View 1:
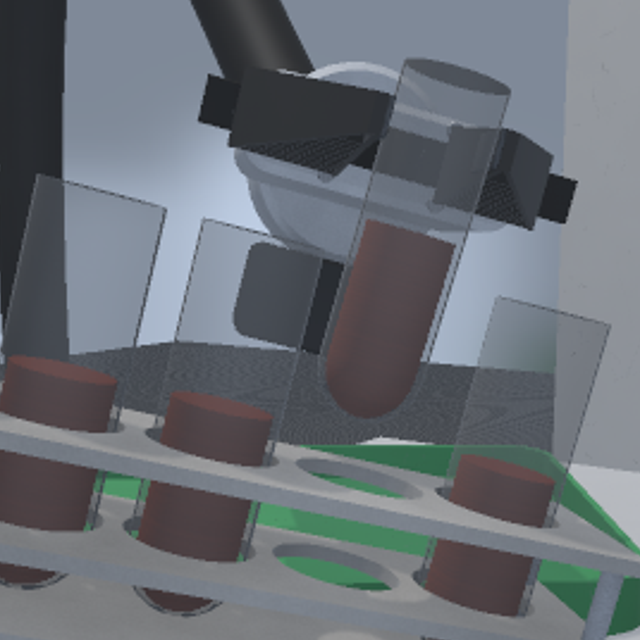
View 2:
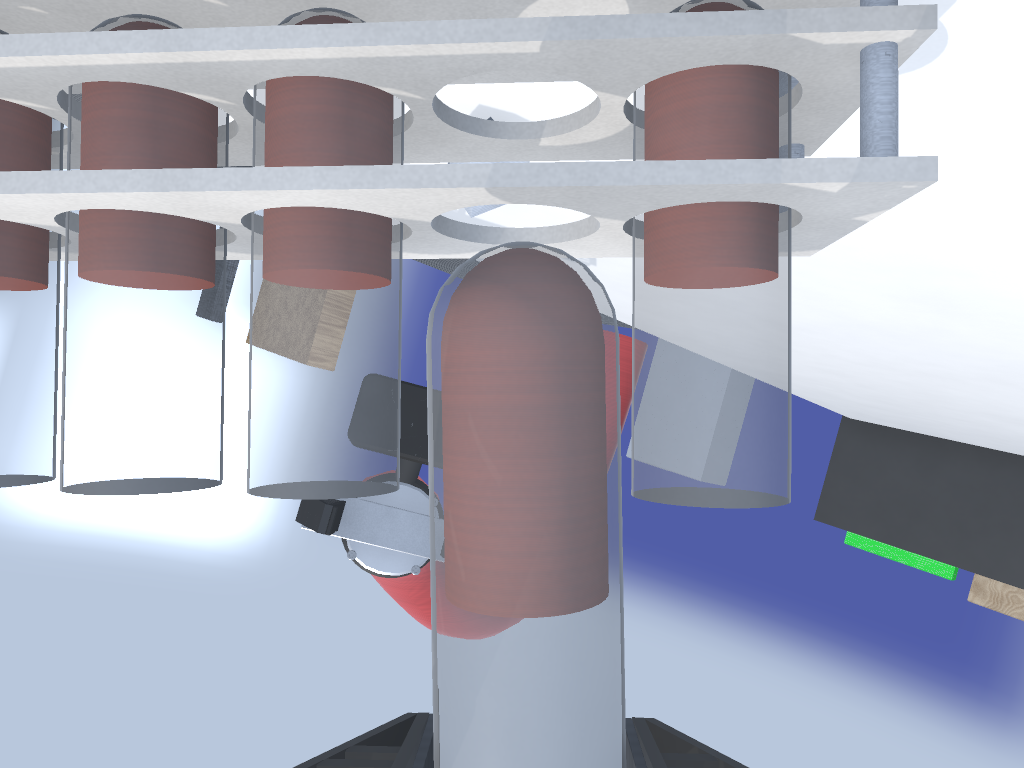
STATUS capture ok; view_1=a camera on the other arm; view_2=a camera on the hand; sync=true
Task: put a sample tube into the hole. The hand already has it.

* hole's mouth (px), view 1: (359, 477)
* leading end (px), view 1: (356, 418)
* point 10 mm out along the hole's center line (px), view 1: (370, 435)
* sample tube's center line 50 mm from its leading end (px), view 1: (414, 223)
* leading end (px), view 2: (520, 245)
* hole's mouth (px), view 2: (515, 227)
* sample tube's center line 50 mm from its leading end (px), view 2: (527, 606)
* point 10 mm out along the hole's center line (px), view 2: (514, 283)
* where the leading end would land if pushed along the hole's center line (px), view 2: (521, 178)
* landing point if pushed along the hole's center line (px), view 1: (346, 454)

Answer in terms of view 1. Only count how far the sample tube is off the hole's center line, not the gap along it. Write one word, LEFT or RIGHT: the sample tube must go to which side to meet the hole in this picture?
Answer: RIGHT

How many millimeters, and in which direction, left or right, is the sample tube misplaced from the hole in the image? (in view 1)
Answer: 4.4 mm, left

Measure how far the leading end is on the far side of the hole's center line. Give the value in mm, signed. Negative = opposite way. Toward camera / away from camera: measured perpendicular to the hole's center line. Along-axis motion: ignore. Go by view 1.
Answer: 27.6

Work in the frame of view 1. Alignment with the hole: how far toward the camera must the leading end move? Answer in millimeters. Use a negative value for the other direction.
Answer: 27.6

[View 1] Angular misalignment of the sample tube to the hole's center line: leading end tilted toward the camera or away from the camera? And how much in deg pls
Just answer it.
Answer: away, 1 degree

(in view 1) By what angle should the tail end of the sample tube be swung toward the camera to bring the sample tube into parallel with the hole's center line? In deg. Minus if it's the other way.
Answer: -1
